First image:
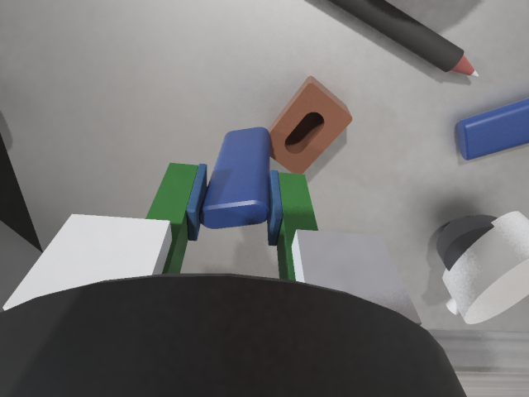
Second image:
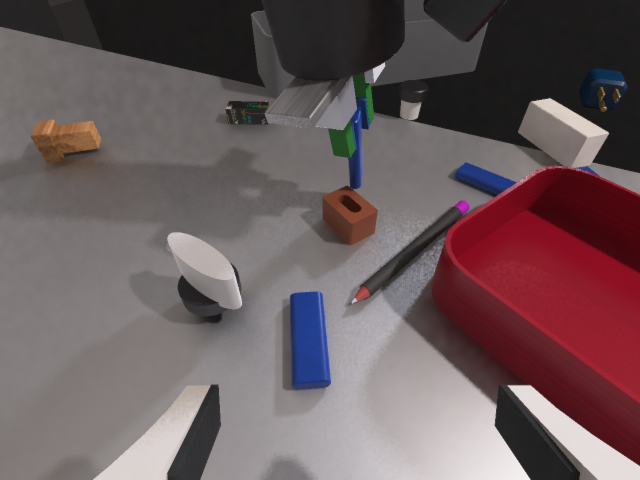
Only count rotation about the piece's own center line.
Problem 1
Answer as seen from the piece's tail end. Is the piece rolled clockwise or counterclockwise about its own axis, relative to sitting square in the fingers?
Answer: counterclockwise
